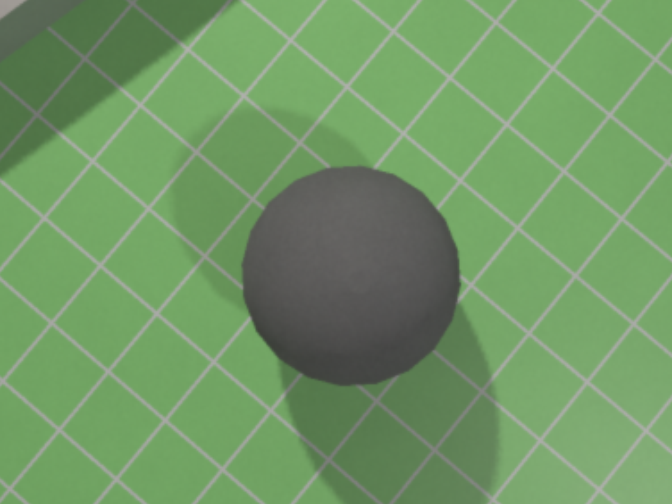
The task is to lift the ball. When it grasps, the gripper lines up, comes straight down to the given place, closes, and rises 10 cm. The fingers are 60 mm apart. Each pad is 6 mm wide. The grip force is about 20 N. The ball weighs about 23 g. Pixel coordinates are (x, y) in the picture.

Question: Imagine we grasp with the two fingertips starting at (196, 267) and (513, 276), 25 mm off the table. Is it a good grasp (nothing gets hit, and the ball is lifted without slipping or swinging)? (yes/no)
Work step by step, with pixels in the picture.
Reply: Way in: clear.
The fingers overlap it by 17 mm from their tips.
Width at the pads: 40 mm
Once gripped, the pads press on it about 10° from head-on.
Weight: about 23 g
Center of mass: (350, 274), 1 mm horizontally from the middle of where it's gripped
The pads can hold that.
Answer: yes
